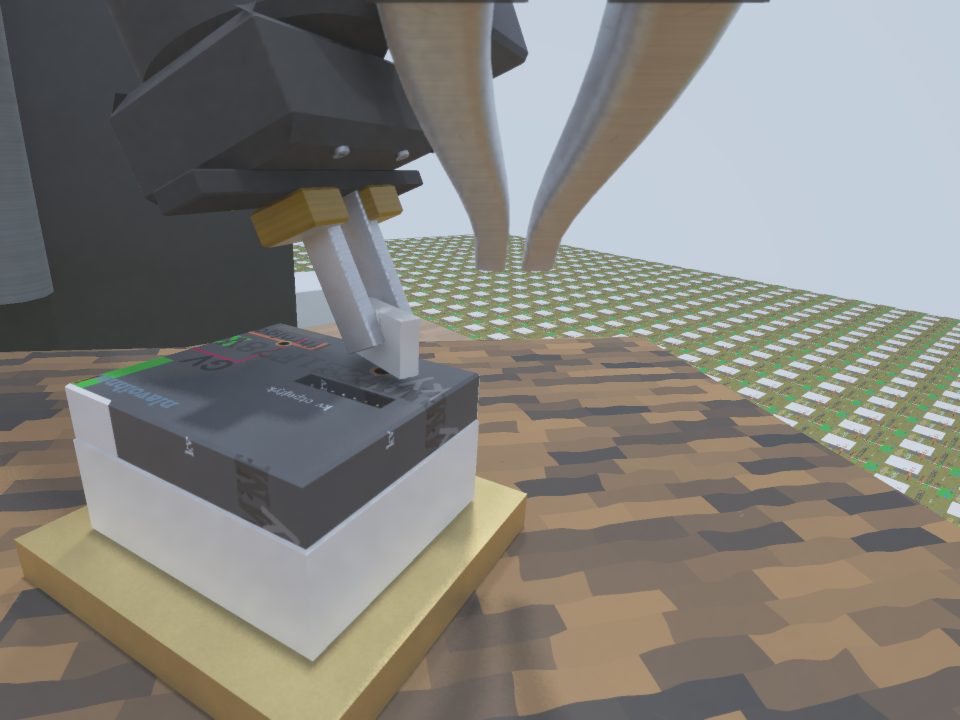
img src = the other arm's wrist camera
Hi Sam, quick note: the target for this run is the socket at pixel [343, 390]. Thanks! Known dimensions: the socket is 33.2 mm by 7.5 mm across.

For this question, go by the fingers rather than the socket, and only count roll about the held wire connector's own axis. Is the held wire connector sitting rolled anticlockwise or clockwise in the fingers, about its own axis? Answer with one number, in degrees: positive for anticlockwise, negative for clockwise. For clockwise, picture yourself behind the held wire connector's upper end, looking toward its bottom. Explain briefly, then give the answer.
Across its bottom, its midline runs from (372, 363) to (390, 360)
Square in the fingers, that would run from (376, 365) to (387, 358)
So it's rolled about 30° clockwise
=> -30
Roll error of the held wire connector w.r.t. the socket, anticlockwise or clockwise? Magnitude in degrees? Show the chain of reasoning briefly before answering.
Across its bottom, its midline runs from (372, 363) to (390, 360)
Matched to the socket, that would run from (375, 364) to (388, 359)
So it's rolled about 22° clockwise
=> clockwise, 22°
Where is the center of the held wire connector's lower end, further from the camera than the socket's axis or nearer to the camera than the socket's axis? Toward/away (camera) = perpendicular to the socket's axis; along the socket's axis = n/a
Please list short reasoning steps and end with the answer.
Bottom at (381, 361), socket at (343, 390)
Gap along the axis ≈ 2.4 mm
Pushed straight in, it lands at (382, 368)
Its miss has a component of 20.4 px further from the camera
Scale that way ≈ 1.22 px/mm
Offset = 20.4 / 1.22 = 16.7 mm
=> further
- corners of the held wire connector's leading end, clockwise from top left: (349, 349), (366, 346), (418, 375), (399, 380)
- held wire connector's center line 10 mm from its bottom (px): (381, 332)
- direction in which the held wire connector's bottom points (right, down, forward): [-0.05, 0.94, 0.33]
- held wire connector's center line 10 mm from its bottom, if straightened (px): (381, 332)
